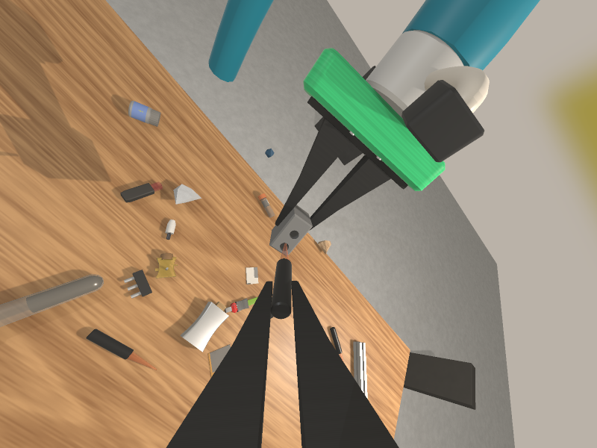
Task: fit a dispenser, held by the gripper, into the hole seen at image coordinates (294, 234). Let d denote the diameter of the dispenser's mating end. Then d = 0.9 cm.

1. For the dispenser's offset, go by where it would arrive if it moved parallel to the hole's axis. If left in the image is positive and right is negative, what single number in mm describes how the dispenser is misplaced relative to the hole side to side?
+9 mm
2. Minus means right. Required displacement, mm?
-9 mm
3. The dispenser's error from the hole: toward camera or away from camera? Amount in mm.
Away from camera, 8 mm.
